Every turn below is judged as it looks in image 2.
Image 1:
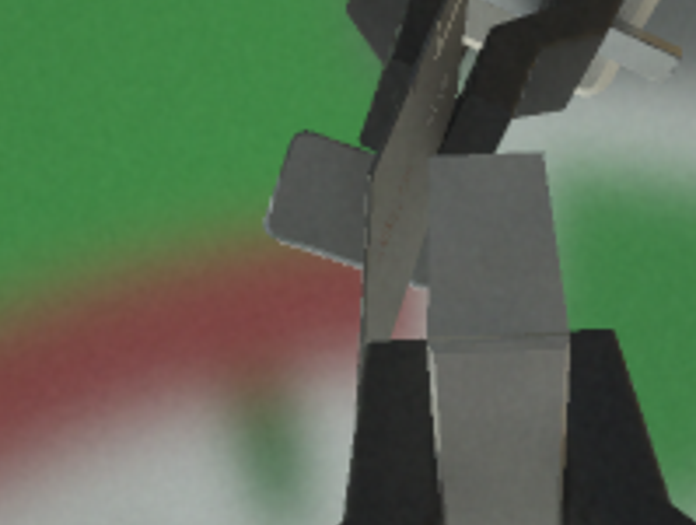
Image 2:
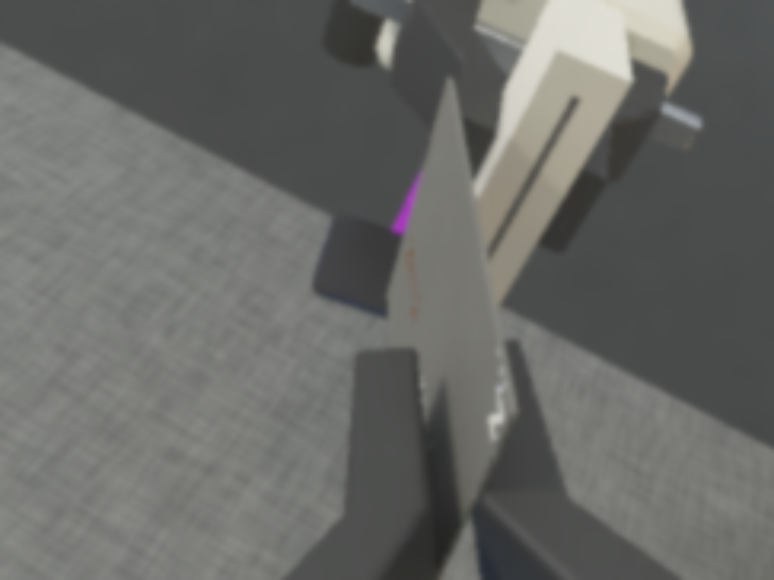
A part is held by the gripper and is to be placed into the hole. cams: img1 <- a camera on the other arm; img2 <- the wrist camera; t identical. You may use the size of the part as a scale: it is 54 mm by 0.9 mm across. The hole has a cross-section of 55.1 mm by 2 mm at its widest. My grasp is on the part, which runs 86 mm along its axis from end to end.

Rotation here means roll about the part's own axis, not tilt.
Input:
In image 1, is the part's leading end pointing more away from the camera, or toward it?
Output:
Toward
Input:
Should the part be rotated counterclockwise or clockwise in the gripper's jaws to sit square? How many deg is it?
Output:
Counterclockwise, 16°
